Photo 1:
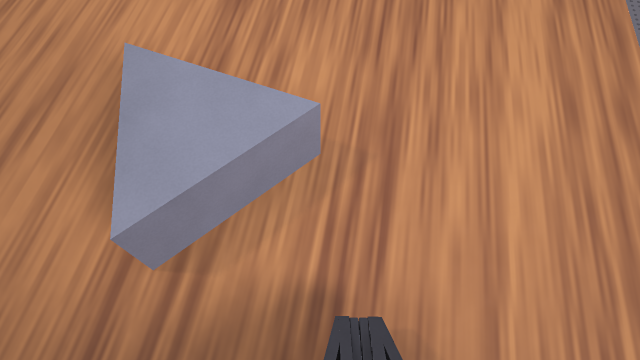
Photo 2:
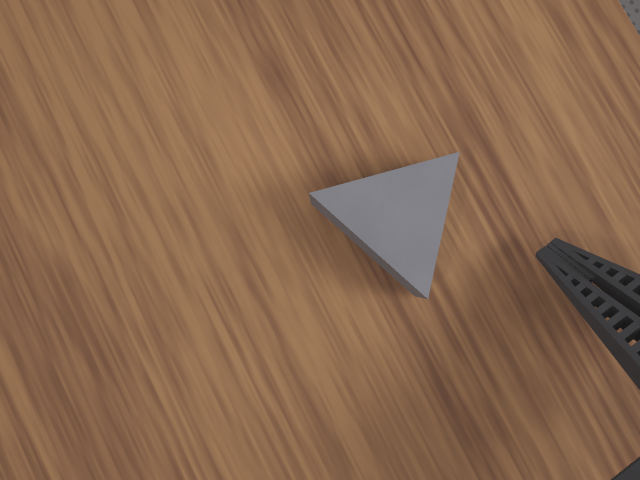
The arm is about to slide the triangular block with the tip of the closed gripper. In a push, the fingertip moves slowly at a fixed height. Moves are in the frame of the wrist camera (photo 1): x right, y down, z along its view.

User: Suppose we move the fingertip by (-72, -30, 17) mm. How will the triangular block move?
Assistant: It slides, and turns clockwise by about 25° (seen from above).
